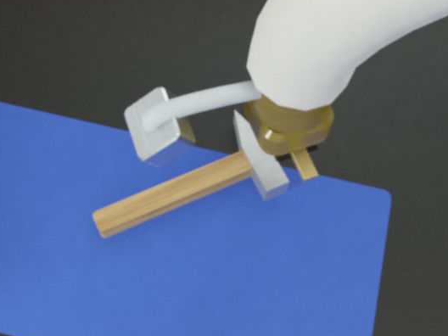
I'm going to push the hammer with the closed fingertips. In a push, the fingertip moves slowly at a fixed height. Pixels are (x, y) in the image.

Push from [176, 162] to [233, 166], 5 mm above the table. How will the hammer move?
It slides, and turns counterclockwise by about 25° (seen from above).
